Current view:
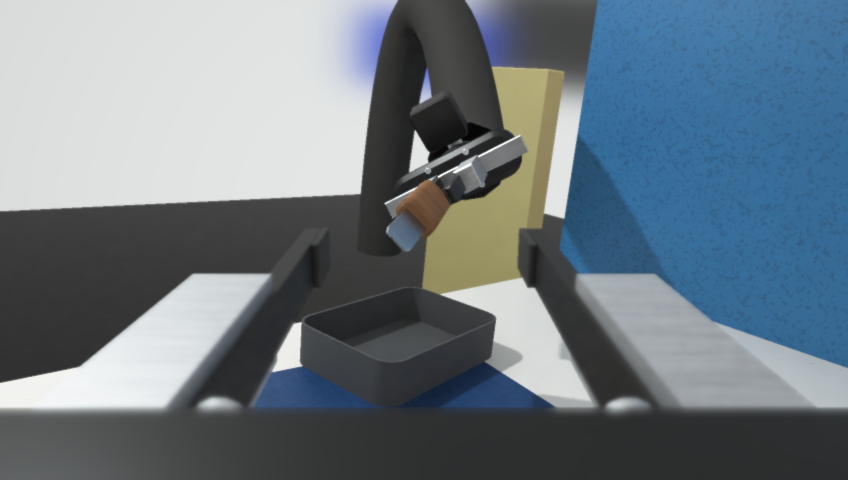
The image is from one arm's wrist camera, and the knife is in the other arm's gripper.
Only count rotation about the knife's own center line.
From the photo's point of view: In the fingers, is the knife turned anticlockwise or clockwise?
Anticlockwise

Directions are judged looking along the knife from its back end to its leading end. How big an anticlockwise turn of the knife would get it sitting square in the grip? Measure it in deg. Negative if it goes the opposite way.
17

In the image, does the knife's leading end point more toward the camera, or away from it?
Toward

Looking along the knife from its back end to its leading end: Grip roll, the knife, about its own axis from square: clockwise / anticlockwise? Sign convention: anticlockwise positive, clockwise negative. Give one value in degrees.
-17

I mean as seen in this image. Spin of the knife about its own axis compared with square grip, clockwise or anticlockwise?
Anticlockwise
